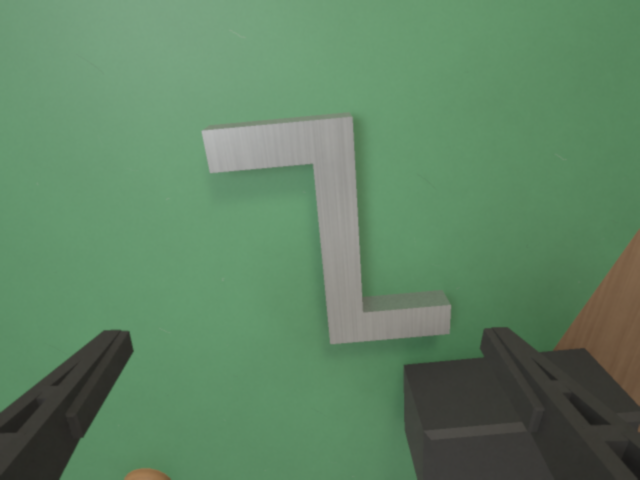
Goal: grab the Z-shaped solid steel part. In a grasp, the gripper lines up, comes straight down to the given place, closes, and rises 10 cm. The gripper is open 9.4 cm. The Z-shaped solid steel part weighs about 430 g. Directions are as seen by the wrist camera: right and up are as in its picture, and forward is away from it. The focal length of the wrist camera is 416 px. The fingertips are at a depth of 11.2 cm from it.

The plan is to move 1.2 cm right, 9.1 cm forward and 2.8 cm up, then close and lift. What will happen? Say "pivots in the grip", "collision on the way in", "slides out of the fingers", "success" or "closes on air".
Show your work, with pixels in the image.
Open fingertips: [242, 236] and [434, 236]
Their height above the table: 0.7 cm
Way in: clear.
The fingers overlap it by 0.8 cm from their tips.
Width at the pads: 1.8 cm
Once gripped, the pads press on it about 5° from head-on.
Weight: about 430 g
Center of mass: [339, 237], 0.1 cm horizontally from the middle of where it's gripped
The pads can hold that.
Answer: success

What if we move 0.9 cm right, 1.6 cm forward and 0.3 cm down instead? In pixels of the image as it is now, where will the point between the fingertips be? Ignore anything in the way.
[338, 334]

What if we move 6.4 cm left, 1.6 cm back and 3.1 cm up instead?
[27, 221]

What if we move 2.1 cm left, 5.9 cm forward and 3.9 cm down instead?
[261, 400]

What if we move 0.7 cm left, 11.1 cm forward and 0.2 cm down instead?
[301, 293]

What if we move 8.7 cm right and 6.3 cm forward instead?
[520, 303]

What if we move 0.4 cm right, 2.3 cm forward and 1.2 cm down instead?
[322, 360]

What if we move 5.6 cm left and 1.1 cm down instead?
[99, 381]
